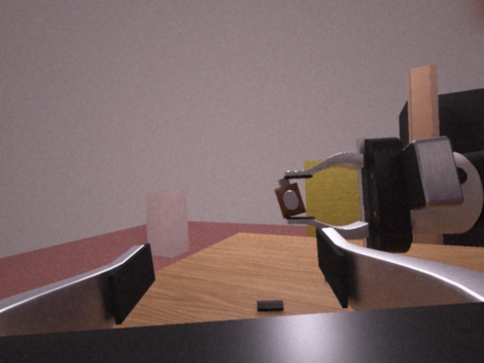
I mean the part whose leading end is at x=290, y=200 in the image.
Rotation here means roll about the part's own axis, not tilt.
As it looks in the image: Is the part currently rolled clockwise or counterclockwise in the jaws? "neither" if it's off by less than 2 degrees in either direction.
Counterclockwise
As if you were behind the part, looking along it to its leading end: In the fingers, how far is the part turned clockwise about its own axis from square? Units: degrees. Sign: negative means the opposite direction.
+15
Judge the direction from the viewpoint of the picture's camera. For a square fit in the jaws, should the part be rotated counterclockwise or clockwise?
Clockwise
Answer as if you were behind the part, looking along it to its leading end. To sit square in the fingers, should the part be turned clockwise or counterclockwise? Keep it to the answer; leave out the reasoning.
Counterclockwise
